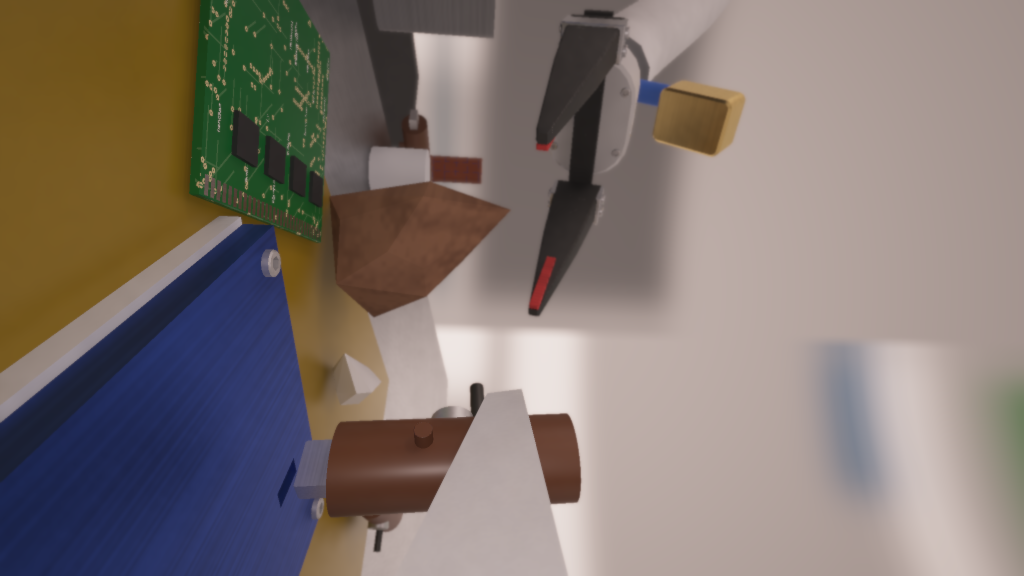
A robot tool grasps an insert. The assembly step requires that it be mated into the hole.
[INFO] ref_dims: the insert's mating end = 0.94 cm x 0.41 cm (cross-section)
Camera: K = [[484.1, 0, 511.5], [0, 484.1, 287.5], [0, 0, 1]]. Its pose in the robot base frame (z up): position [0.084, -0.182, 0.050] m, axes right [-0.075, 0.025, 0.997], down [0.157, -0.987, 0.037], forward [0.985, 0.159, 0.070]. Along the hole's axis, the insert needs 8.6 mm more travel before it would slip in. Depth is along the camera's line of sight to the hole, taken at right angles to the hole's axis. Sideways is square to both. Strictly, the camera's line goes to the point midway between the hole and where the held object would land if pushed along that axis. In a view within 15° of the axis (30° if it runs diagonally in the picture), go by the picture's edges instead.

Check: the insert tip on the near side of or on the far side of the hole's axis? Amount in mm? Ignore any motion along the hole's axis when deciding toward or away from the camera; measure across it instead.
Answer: near side, 18.8 mm
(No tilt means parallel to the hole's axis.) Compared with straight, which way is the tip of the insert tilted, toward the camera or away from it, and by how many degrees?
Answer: Toward the camera, 2°
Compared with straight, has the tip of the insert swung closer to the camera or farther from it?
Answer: closer
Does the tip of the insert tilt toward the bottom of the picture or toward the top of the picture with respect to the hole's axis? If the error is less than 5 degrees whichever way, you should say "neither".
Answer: neither
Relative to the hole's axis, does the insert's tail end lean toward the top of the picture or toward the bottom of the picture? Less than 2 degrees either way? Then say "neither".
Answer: up
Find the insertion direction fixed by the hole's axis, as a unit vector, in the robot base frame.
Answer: [0.00, 0.00, -1.00]
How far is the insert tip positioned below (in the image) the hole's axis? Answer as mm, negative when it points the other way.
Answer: -2.5
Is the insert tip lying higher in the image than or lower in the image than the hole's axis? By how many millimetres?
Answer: higher, 2.5 mm
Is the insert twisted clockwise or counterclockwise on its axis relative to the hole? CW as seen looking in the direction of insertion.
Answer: counterclockwise
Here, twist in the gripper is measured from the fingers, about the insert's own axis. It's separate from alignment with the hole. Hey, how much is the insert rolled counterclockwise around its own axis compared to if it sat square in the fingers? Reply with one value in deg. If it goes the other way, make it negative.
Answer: 17
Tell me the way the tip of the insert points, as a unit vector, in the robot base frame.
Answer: [-0.04, -0.05, -1.00]
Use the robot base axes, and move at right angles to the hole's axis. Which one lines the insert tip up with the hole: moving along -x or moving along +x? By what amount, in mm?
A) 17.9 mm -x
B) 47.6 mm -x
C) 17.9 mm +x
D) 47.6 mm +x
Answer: C
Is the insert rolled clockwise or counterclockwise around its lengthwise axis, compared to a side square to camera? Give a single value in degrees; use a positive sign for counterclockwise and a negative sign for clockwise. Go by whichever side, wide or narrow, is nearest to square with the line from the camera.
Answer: -33
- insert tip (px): (301,469)
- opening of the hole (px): (287,482)
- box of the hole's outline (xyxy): [277, 457, 296, 508]
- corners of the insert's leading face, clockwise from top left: (305,441), (309,454), (298,497), (293,486)
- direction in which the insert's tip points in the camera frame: [-0.99, 0.01, -0.12]
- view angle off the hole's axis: 71 degrees
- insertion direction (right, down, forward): [-1.00, -0.04, -0.07]
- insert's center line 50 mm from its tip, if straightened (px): (569,471)
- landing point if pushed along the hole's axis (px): (253,468)
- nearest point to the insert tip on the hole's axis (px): (327,482)
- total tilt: 4 degrees
